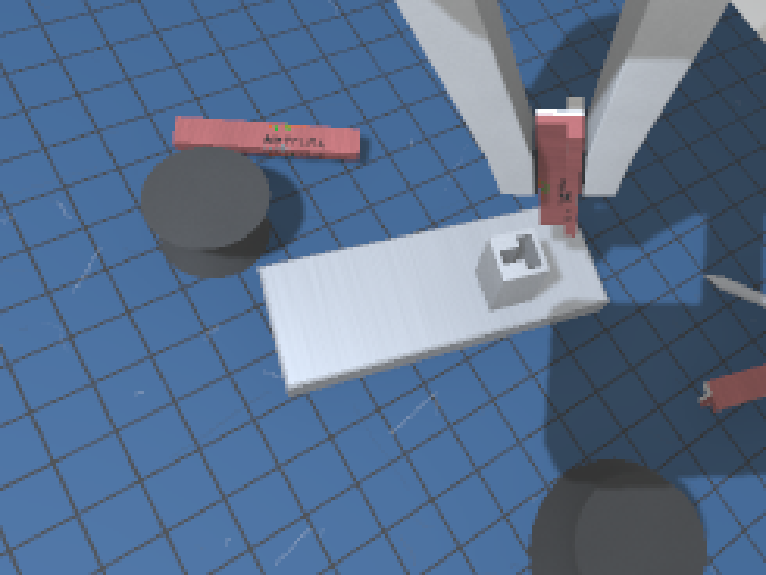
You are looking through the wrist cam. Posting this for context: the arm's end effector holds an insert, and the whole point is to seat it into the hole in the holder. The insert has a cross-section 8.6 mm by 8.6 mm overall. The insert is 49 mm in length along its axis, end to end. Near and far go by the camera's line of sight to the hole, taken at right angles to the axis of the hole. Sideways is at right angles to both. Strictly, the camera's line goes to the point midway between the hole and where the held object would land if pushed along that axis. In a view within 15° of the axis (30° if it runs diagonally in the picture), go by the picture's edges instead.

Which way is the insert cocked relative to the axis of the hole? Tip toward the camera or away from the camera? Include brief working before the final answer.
Tip at [558, 219]
30 mm back along its center line: [558, 164]
If it were straight, that would be at [593, 153]
The difference has a component of 22.5 px toward the camera
At about 3.9 px/mm, that's 22.5 / 3.9 = 5.8 mm
Its tail end leans asin(5.8 / 30) = 11° that way, so its tip points away from the camera
So: Away

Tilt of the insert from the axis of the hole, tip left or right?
Right

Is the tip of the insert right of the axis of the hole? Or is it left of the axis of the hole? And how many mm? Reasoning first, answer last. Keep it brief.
Tip at [558, 219], hole at [519, 253]
Gap along the axis ≈ 20.7 mm
Pushed straight in, it lands at [538, 256]
Its miss has a component of 18.1 px right
Scale that way ≈ 3.81 px/mm
Offset = 18.1 / 3.81 = 4.8 mm
So: Right, 4.8 mm

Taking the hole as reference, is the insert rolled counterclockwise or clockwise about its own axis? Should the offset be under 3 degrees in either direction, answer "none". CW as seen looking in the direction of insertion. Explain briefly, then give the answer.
Across its tip, its midline runs from [540, 219] to [575, 220]
Matched to the hole, that would run from [541, 225] to [574, 214]
So it's rolled about 21° clockwise
So: Clockwise
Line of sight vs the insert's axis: 23 degrees
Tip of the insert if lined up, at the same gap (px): [537, 216]
